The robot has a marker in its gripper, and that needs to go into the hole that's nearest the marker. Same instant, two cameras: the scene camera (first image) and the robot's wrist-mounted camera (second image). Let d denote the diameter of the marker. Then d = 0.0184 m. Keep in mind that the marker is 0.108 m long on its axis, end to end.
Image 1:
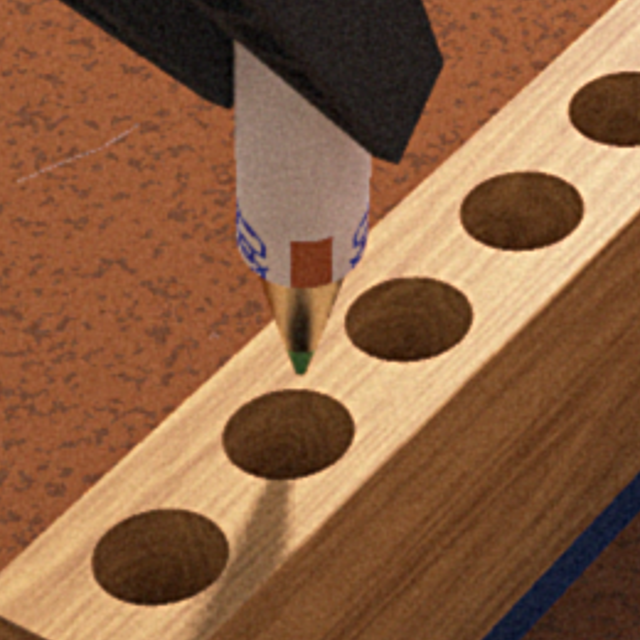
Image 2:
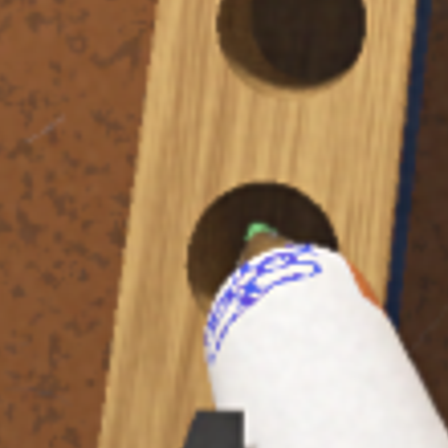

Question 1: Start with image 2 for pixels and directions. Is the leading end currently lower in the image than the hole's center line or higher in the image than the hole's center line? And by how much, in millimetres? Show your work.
Leading end at (257, 230), hole at (263, 261)
Gap along the axis ≈ 8.5 mm
Pushed straight in, it lands at (264, 220)
Its miss has a component of 41.4 px toward the top of the picture
Scale that way ≈ 8.15 px/mm
Offset = 41.4 / 8.15 = 5.1 mm
So: higher, 5.1 mm

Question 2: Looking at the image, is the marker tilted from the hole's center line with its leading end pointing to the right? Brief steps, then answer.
Leading end at (257, 230)
50 mm back along its center line: (317, 400)
If it were straight, that would be at (201, 317)
The difference has a component of 115.5 px to the right
At about 10.75 px/mm, that's 115.5 / 10.75 = 10.7 mm
Its rear end leans asin(10.7 / 50) = 12° that way, so its leading end points to the left
So: no

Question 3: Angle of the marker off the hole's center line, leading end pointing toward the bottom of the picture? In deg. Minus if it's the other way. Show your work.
Leading end at (257, 230)
50 mm back along its center line: (317, 400)
If it were straight, that would be at (201, 317)
The difference has a component of 87.4 px toward the bottom of the picture
At about 11.44 px/mm, that's 87.4 / 11.44 = 7.6 mm
Its rear end leans asin(7.6 / 50) = 9° that way, so its leading end points toward the top of the picture
So: -9
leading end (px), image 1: (300, 370)
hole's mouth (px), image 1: (288, 434)
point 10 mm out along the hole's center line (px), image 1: (281, 384)
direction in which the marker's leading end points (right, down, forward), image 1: [-0.10, 0.56, 0.83]
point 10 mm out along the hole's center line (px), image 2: (255, 276)
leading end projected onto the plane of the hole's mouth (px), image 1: (306, 412)

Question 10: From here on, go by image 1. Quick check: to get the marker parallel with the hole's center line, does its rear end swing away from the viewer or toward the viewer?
away

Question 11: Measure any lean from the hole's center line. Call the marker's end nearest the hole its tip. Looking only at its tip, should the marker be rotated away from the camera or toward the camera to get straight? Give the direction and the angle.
Toward the camera, 15°
